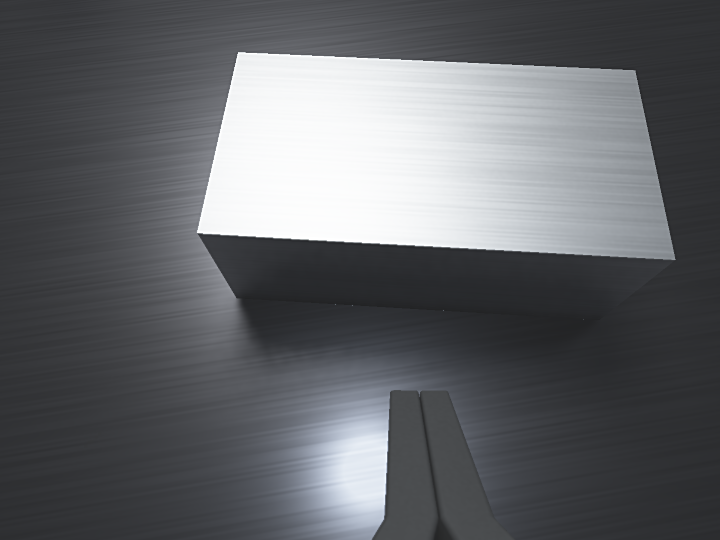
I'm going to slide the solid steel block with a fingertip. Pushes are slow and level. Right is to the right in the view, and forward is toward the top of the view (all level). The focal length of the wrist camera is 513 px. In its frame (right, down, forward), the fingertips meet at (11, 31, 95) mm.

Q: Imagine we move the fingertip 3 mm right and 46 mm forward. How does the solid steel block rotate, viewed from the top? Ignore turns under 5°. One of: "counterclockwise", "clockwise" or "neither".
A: neither
